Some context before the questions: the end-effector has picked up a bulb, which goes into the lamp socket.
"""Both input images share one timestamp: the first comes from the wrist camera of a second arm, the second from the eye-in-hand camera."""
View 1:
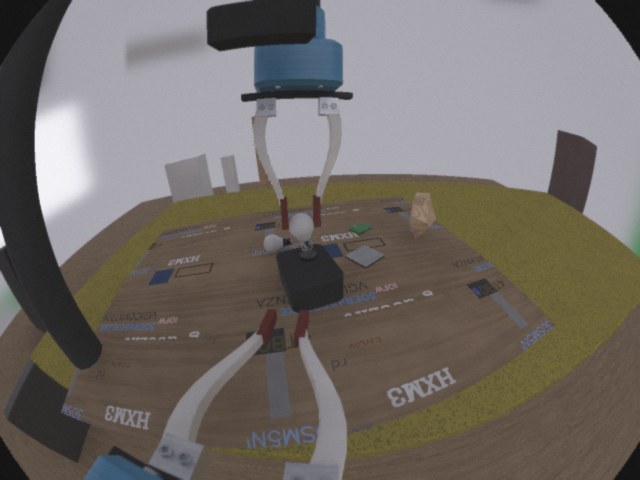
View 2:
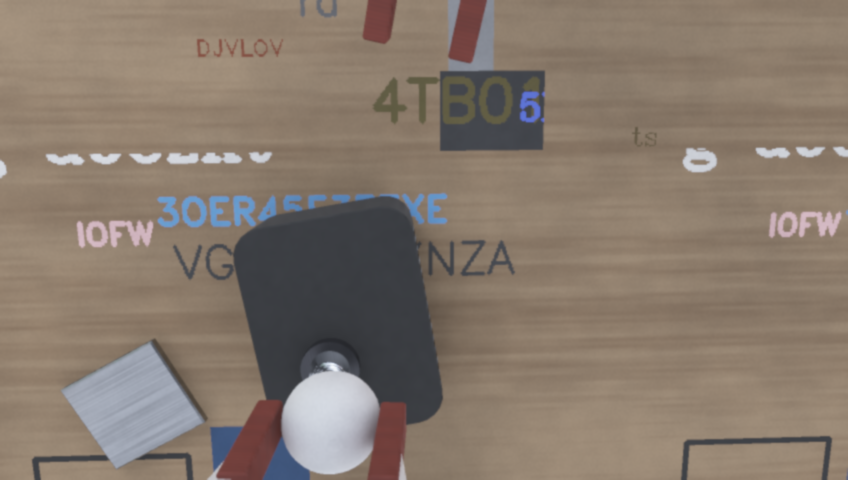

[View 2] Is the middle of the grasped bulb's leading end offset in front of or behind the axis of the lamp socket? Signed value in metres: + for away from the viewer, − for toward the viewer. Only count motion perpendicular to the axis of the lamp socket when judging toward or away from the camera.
0.000
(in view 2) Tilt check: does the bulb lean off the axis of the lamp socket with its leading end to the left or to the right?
Left
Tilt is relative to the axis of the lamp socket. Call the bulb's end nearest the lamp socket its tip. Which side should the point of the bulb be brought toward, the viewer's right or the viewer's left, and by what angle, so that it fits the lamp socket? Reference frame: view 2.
The viewer's right, 9°
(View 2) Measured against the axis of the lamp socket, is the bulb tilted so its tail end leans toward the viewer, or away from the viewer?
Toward
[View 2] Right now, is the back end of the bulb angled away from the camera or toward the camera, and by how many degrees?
Toward the camera, 3 degrees
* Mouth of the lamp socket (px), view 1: x=308, y=254
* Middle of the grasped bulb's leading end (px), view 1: x=307, y=247
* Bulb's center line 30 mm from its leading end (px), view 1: x=300, y=223
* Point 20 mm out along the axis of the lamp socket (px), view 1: x=306, y=237
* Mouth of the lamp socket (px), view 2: x=330, y=370
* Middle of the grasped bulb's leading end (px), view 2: x=327, y=380
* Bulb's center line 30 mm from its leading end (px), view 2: x=332, y=426
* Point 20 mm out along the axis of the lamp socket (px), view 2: x=321, y=397
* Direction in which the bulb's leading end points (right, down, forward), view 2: [-0.20, -0.17, 0.97]
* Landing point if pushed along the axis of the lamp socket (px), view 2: x=330, y=370
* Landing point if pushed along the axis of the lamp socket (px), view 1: x=308, y=254
